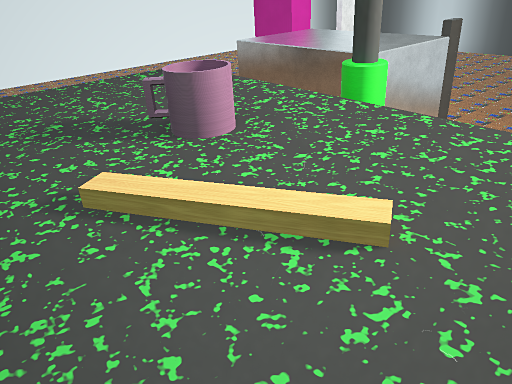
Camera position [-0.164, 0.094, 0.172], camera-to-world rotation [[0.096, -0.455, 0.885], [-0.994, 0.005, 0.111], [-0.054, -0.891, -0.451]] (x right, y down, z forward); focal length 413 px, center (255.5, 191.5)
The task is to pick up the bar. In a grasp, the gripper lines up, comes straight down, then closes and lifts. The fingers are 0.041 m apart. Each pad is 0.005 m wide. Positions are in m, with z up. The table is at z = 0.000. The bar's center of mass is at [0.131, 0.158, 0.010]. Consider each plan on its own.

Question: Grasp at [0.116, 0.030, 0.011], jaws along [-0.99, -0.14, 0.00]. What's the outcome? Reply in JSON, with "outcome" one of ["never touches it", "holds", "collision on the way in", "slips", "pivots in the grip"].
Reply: {"outcome": "slips"}

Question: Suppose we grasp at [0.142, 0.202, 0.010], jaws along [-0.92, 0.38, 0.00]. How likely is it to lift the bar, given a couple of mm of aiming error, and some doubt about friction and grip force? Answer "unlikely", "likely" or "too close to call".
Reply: likely

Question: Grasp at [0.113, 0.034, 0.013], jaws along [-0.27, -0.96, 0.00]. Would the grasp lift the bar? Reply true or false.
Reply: false

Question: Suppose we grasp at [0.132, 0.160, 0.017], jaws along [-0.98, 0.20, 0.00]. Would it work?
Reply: Yes.

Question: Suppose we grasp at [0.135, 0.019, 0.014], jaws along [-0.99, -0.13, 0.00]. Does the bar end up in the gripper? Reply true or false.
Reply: false

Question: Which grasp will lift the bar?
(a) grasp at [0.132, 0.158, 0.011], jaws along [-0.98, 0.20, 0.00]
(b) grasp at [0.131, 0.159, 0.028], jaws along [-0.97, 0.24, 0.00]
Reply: (a)

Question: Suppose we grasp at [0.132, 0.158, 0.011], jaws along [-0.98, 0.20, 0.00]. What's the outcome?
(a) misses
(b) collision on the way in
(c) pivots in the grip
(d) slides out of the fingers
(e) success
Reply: e

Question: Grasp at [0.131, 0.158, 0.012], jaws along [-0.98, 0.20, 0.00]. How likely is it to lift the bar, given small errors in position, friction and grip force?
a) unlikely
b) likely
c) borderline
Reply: b
